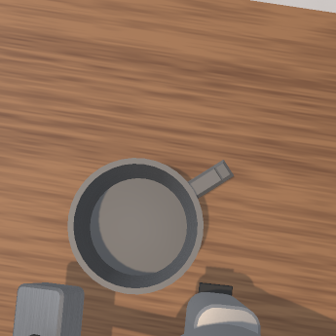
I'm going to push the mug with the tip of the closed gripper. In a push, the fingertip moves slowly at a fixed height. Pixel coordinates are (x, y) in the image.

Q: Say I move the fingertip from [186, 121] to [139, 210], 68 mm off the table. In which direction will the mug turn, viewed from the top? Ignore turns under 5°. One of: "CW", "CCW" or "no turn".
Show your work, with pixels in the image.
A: In the image, it goes mostly down.
The center of mass is at [145, 221].
The push's line passes left of the center of mass.
Pushing down, left of the center of mass, turns it counterclockwise.
Answer: CCW
